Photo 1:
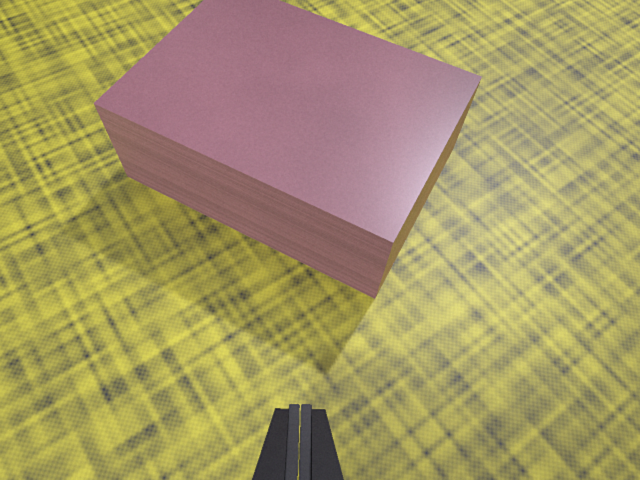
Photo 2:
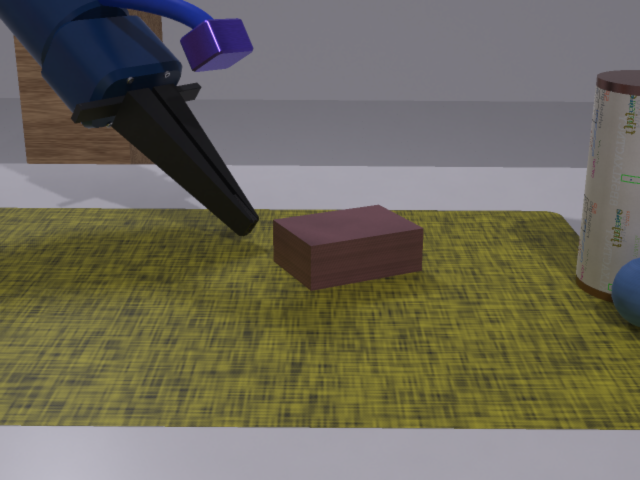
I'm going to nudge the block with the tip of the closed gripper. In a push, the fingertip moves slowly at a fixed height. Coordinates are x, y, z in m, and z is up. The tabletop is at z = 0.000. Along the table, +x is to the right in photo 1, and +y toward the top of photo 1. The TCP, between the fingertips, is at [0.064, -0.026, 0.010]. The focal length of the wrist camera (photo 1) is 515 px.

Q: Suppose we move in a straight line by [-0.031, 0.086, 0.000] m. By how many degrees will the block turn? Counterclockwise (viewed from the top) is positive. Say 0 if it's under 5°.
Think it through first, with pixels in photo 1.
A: The push goes from [299, 435] to [194, 106].
In photo 1, it goes mostly up.
The center of mass is at [295, 129]. Projected to the push's height, it's at [295, 137].
The push's line passes left of the center of mass.
Pushing up, left of the center of mass, turns it clockwise.
Answer: -31

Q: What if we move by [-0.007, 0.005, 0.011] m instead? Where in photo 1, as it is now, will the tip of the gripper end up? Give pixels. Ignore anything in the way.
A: [259, 395]
